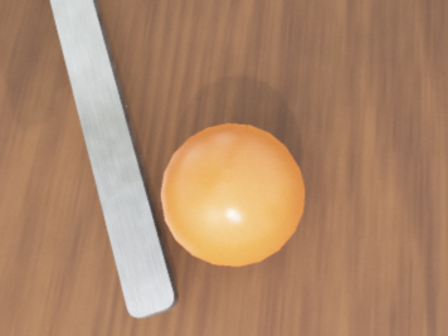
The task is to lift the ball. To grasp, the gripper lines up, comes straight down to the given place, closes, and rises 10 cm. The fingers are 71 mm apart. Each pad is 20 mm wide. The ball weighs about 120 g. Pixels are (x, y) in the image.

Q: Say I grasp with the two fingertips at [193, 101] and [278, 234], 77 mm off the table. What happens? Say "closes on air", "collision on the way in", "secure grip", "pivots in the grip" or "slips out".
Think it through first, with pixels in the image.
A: Way in: clear.
Between the pads: nothing. They close 6 mm short of it.
Answer: closes on air
